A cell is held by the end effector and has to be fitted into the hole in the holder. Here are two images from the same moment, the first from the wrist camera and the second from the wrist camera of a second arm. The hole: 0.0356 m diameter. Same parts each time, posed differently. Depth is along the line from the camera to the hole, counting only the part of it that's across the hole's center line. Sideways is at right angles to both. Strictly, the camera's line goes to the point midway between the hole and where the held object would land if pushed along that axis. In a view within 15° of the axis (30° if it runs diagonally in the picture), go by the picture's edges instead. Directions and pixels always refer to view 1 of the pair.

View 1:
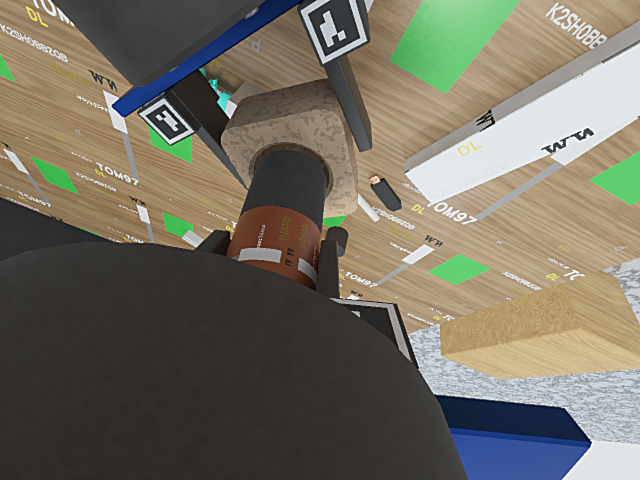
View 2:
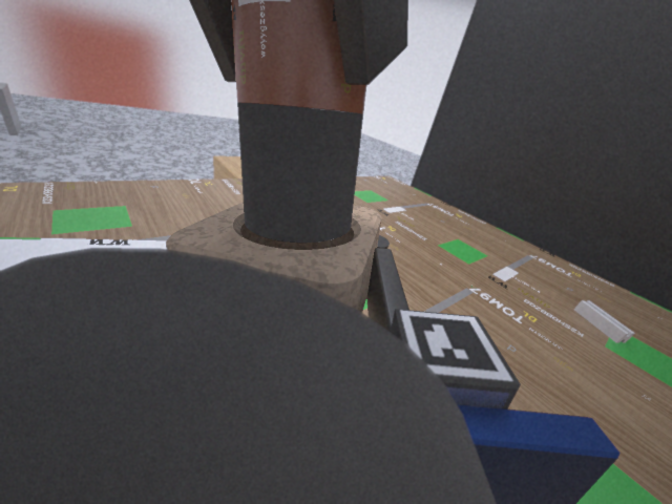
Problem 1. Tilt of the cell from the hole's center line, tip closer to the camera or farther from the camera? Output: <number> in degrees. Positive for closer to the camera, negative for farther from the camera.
0
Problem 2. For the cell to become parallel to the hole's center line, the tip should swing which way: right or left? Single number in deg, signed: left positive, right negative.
0
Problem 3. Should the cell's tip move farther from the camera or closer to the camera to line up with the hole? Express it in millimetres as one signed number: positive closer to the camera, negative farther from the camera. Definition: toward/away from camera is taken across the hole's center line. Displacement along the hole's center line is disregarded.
0.0

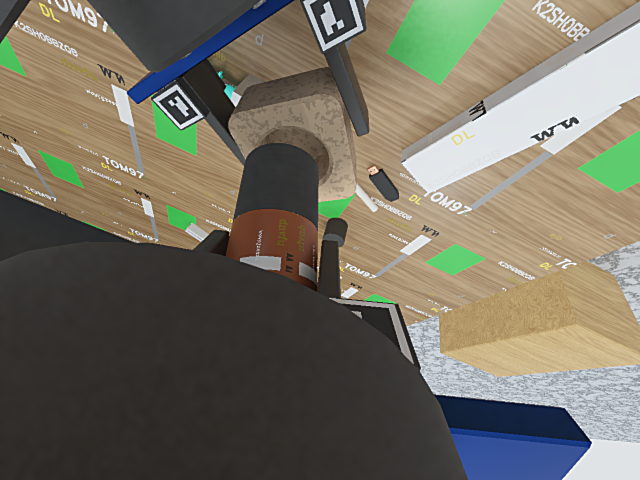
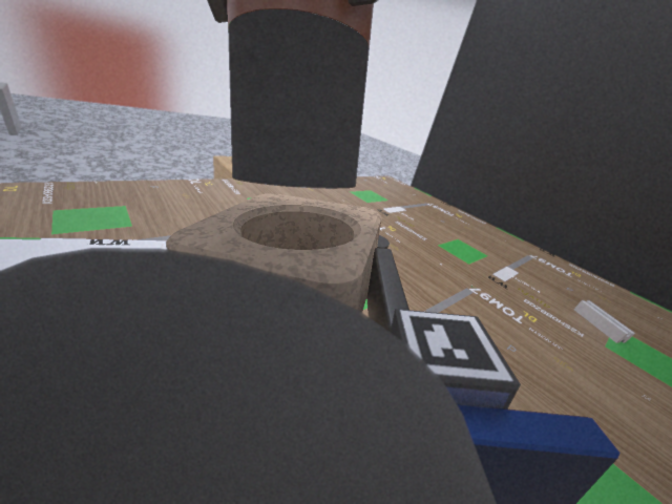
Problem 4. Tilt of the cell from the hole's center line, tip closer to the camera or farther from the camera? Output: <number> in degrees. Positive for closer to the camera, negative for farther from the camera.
6
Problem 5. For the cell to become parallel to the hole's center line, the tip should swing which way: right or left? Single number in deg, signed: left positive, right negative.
-6
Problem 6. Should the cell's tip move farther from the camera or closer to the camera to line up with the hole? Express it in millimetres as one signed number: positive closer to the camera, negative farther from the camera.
-4.9

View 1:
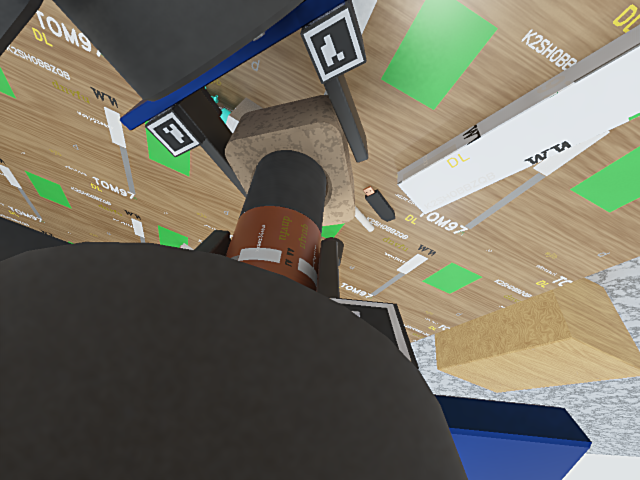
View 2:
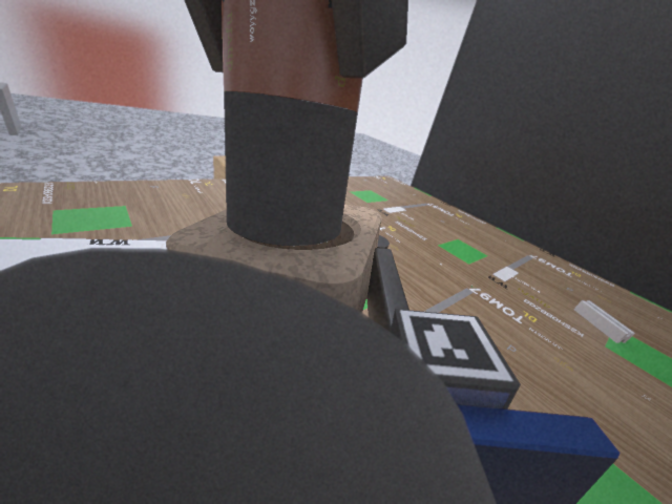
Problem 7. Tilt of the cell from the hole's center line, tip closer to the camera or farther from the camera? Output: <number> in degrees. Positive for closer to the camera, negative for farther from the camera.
3
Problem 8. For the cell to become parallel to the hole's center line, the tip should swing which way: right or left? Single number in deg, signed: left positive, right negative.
1
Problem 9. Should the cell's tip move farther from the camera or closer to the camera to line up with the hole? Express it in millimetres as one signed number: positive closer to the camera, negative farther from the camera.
-6.3

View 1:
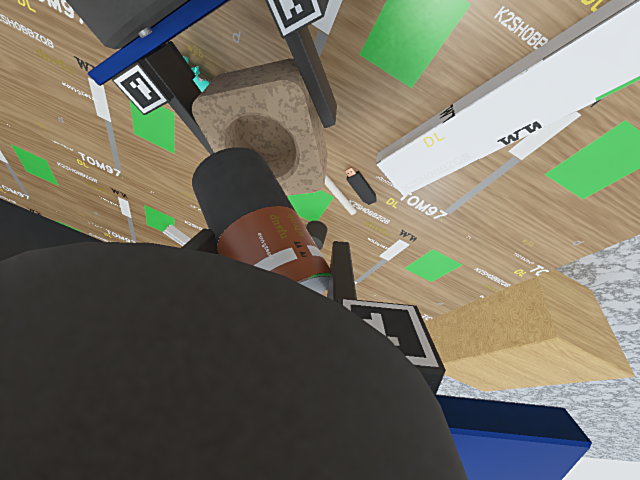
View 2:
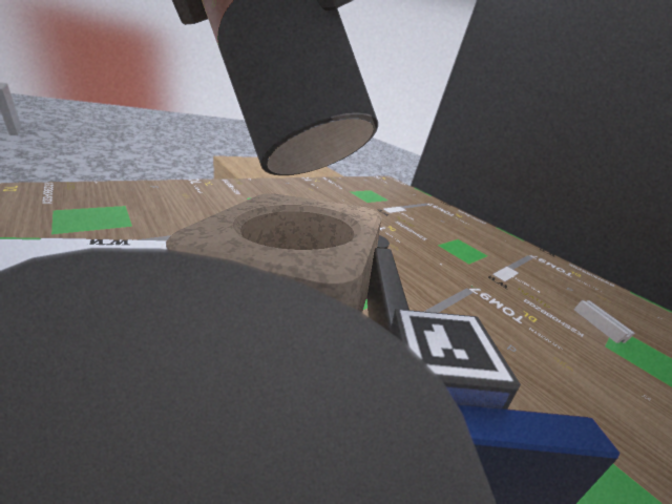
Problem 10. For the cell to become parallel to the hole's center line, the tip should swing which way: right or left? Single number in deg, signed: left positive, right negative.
-34

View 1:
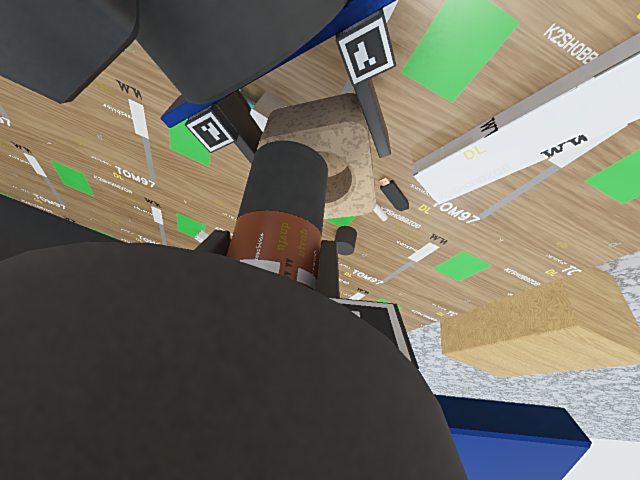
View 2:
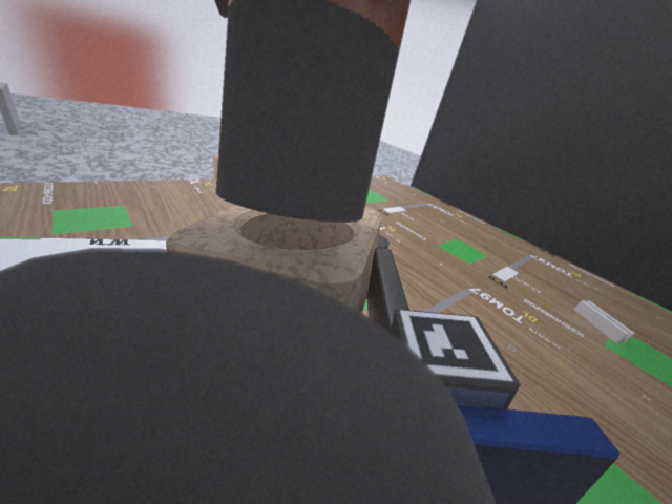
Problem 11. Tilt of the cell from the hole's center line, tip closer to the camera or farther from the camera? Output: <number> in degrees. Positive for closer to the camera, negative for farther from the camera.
10
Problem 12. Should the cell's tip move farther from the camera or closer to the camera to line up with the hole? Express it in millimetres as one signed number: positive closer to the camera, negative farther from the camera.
-15.9
